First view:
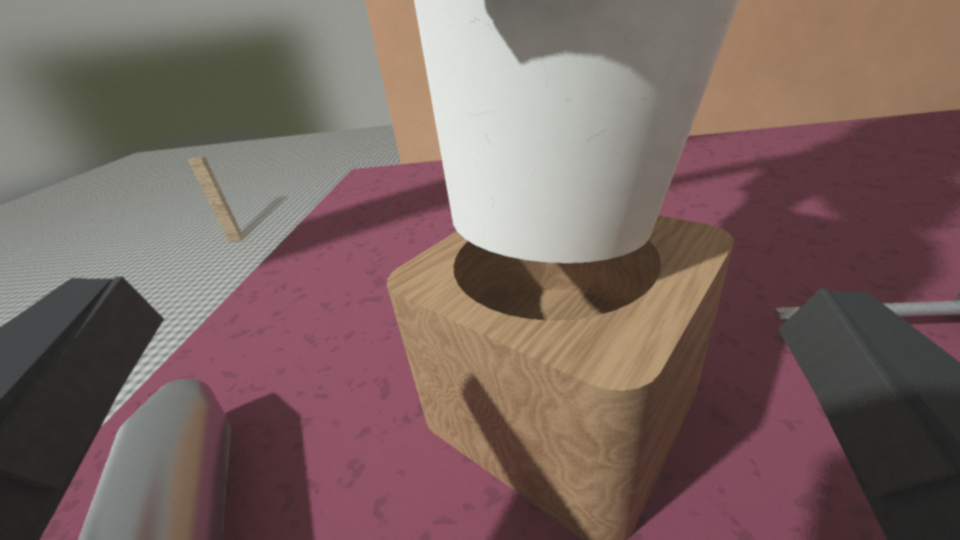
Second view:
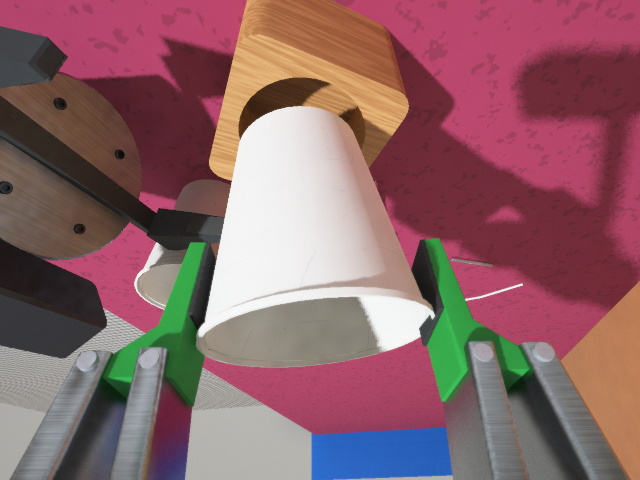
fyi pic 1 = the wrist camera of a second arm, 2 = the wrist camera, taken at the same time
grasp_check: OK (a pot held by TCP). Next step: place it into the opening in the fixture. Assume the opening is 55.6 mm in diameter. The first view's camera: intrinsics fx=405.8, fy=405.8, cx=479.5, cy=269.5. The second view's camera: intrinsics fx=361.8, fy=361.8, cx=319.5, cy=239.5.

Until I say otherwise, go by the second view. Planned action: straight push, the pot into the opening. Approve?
No. Swing the pot's back end 5 deg left and 5 deg closer to the camera, pivoting on its leading end. Then guide it straight in.
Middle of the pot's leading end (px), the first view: (549, 218)
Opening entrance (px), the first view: (552, 256)
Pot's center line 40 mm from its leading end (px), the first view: (564, 40)
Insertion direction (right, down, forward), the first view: [0.11, 0.84, 0.53]
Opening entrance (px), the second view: (302, 137)
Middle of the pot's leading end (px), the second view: (298, 155)
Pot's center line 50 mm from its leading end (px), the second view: (309, 260)
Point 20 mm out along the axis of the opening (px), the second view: (301, 168)
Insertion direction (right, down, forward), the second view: [-0.02, -0.81, 0.59]
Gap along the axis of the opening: 12.3 mm
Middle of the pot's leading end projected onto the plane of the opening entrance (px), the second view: (298, 136)
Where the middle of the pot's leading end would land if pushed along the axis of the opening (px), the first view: (550, 258)
